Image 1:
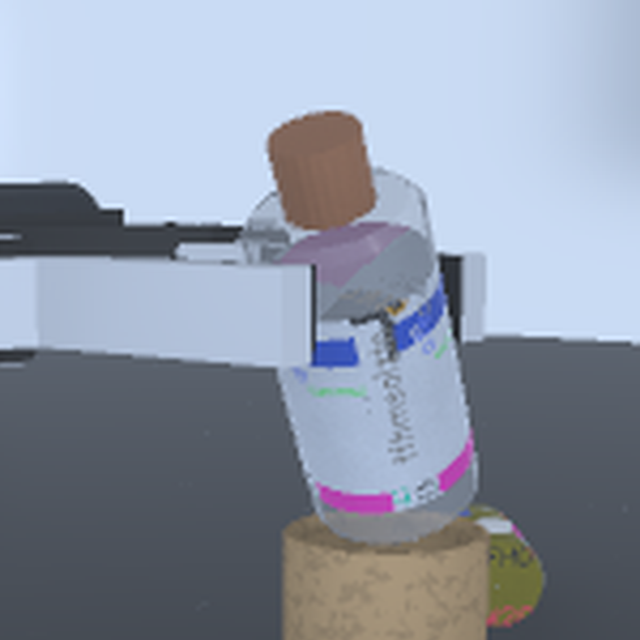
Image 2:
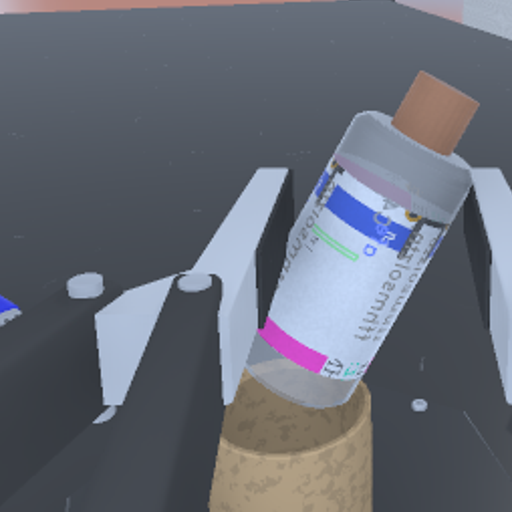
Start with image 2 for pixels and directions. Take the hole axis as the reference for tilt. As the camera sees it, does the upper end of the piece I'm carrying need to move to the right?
No

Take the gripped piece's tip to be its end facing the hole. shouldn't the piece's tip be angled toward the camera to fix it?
no

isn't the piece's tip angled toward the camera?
yes

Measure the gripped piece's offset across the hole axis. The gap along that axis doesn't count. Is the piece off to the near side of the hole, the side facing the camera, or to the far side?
far

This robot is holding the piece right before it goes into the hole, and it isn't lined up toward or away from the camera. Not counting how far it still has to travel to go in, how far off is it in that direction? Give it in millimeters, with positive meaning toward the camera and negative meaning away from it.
-2 mm

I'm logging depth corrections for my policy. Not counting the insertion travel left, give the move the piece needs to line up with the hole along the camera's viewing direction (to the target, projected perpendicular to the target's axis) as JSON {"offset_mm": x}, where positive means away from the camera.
{"offset_mm": -2}
